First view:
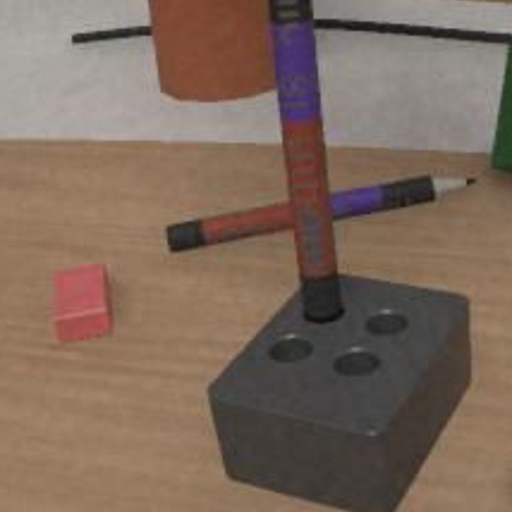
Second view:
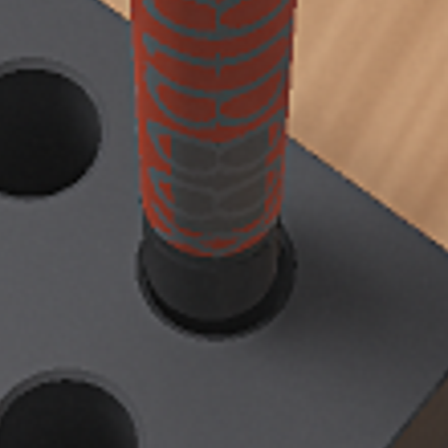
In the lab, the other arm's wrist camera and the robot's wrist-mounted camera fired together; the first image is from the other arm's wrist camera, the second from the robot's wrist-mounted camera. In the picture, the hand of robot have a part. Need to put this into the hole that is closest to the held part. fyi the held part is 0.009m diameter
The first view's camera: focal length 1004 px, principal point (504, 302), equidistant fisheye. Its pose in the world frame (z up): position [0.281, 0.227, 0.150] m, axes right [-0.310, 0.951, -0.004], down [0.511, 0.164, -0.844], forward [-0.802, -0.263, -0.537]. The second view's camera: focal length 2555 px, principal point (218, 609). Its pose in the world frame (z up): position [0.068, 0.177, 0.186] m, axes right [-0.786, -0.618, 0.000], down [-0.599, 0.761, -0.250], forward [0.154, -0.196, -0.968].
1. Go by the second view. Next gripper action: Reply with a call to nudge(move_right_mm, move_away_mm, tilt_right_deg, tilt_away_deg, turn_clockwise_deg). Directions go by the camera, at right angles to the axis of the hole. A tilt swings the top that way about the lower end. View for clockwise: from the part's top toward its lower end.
nudge(0.3, -0.1, 0, 0, 0)
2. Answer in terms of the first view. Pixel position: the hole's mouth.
(323, 310)
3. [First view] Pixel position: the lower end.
(323, 310)
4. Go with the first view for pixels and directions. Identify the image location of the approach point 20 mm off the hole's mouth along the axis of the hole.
(314, 236)
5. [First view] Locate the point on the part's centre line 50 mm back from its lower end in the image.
(300, 111)
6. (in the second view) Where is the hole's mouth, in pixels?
(216, 266)
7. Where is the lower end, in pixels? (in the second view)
(211, 263)
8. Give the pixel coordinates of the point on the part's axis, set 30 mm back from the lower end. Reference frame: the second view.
(212, 58)
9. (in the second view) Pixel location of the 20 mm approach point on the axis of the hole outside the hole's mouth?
(216, 140)
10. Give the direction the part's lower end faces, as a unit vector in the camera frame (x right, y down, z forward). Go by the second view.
[-0.01, 0.25, 0.97]
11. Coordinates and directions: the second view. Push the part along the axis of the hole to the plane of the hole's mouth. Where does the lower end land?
(211, 264)
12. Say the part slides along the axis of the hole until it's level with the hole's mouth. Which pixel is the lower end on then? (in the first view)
(323, 311)
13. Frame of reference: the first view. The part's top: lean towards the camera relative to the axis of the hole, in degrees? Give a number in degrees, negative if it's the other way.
0
